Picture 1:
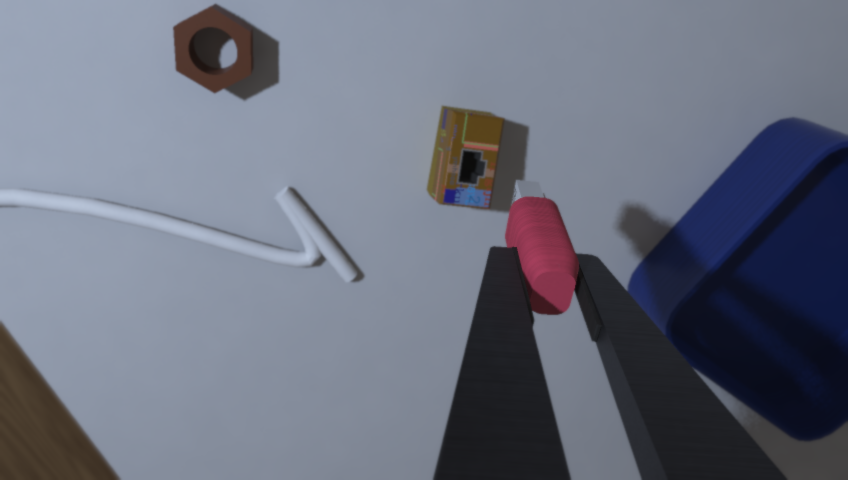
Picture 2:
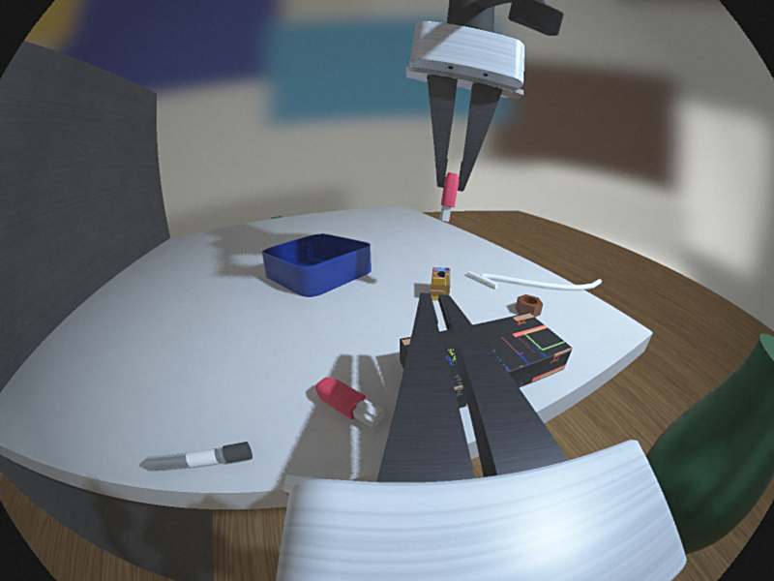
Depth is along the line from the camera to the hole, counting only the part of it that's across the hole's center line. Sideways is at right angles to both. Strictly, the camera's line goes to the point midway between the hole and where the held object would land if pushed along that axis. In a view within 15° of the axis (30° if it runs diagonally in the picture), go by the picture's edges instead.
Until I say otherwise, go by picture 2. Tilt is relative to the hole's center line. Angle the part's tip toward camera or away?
away

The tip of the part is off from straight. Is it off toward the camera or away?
toward

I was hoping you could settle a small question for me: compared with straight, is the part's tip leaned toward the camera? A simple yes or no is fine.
Yes

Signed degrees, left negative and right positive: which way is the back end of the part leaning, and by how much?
+8°

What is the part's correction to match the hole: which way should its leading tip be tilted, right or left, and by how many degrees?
Right, 8 degrees

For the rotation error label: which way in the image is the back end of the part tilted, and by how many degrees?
Right, 8°
